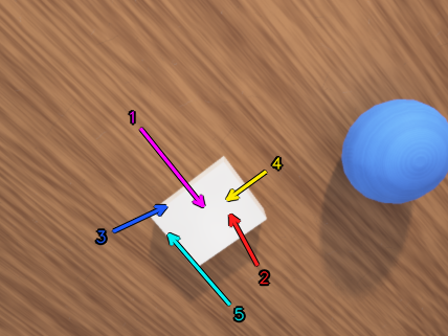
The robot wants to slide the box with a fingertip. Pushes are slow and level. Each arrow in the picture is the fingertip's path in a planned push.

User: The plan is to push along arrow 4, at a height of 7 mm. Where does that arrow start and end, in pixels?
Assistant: From [265, 172] to [228, 199]

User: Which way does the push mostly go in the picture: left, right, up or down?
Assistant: left

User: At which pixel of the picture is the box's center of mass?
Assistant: [209, 212]

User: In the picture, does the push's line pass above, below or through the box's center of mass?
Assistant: Through it

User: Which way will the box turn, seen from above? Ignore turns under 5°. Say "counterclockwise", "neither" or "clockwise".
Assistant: neither
